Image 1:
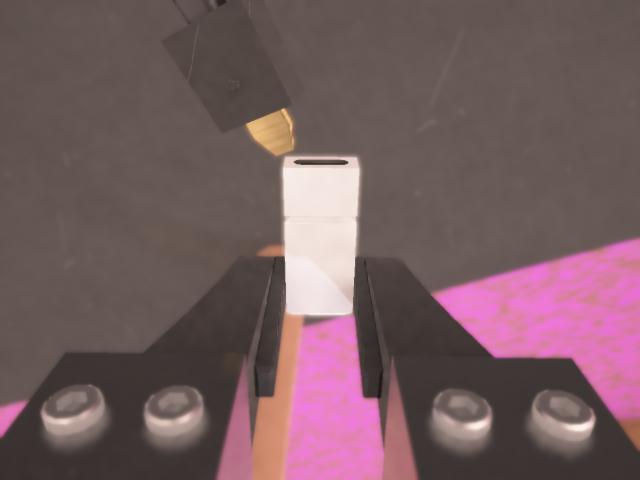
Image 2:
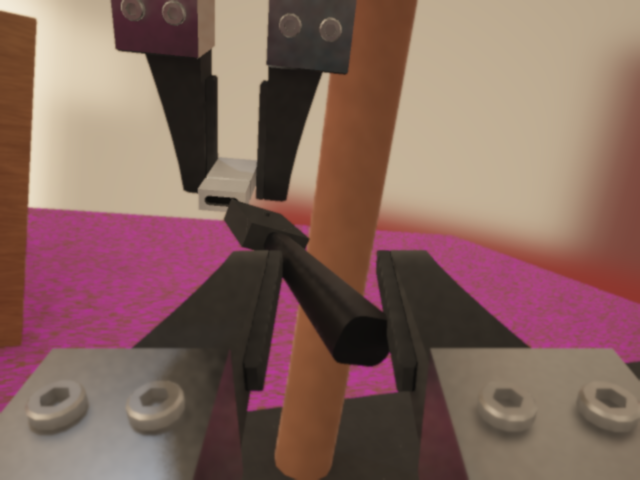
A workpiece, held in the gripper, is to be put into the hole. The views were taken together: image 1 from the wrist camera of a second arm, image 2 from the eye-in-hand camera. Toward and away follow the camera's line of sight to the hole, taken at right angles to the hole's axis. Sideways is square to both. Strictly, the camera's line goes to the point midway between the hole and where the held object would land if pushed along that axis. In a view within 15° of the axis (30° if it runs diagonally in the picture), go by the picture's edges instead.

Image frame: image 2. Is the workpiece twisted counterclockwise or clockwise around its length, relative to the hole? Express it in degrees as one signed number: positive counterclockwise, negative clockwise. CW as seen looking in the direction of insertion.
-22
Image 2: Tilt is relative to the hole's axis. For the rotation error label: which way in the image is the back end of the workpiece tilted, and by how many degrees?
Right, 24°
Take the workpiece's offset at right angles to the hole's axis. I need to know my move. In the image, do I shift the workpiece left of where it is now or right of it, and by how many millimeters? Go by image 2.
Left of it, 5 mm
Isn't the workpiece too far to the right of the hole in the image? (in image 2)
Yes
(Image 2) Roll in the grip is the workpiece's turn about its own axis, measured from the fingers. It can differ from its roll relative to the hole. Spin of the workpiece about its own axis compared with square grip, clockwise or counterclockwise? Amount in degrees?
Clockwise, 28°
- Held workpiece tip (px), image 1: (284, 152)
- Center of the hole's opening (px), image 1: (321, 162)
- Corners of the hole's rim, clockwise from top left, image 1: (296, 160), (345, 160), (346, 164), (296, 163)
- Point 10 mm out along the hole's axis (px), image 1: (322, 85)
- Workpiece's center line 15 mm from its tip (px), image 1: (224, 44)
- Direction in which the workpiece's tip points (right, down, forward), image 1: [0.45, 0.78, 0.44]
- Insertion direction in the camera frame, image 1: [-0.01, 0.89, 0.46]
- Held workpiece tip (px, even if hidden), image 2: (243, 206)
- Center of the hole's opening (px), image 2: (221, 201)
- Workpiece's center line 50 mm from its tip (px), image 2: (366, 341)
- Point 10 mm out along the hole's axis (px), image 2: (211, 220)
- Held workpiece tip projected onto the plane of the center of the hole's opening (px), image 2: (244, 203)
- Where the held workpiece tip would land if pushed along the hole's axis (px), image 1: (285, 161)
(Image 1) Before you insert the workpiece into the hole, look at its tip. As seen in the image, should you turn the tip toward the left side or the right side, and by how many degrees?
The left side, 27 degrees
